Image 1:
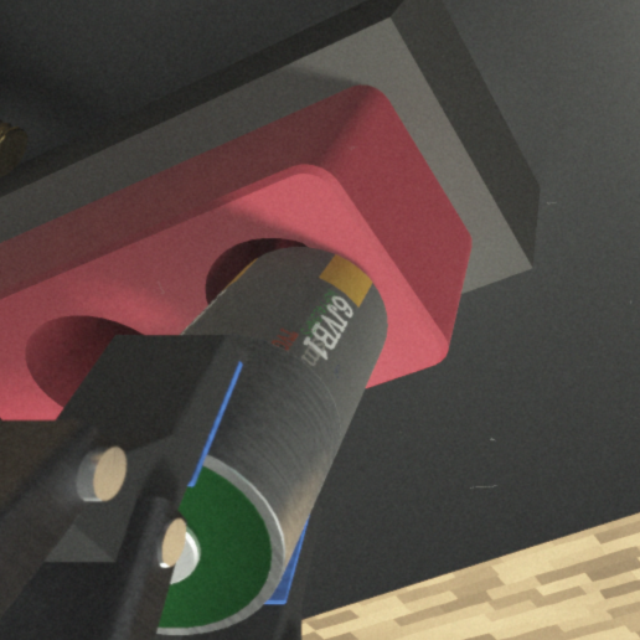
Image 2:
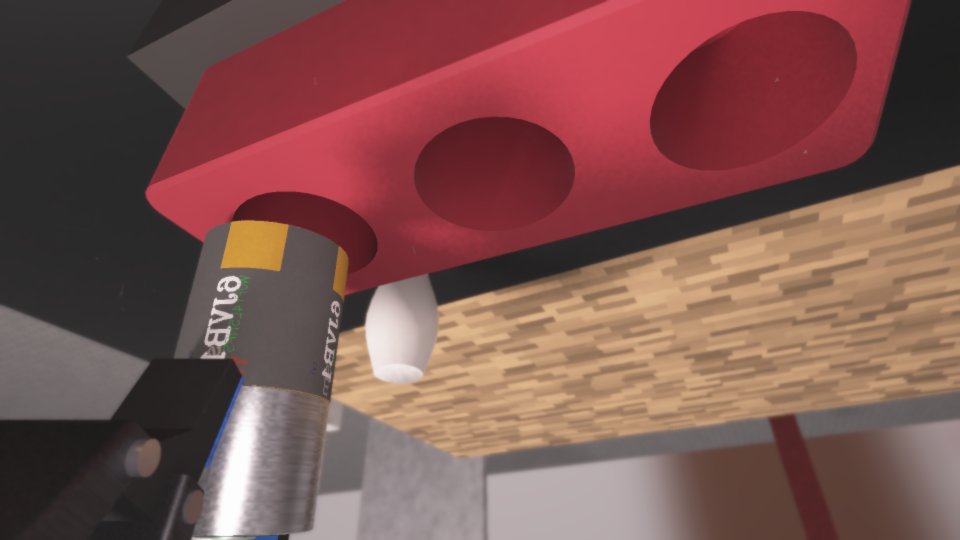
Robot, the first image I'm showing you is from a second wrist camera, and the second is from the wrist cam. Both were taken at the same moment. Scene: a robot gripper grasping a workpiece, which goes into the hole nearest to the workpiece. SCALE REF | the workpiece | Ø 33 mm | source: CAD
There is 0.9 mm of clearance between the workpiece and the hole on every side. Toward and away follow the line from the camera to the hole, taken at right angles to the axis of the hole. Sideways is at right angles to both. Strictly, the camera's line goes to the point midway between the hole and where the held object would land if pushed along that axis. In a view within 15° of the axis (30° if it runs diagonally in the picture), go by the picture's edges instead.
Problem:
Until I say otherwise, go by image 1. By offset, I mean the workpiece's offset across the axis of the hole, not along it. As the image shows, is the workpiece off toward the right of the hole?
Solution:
Yes

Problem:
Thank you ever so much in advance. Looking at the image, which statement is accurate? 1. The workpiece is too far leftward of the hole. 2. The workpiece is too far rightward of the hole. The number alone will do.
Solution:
2

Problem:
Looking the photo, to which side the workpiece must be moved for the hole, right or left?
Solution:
Left

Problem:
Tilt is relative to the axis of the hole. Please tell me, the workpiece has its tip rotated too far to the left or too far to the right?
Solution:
Too far to the right.

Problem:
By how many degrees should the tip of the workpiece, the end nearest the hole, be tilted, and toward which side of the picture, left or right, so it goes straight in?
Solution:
4° to the left

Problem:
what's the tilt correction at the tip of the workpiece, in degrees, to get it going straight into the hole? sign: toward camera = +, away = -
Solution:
+10°
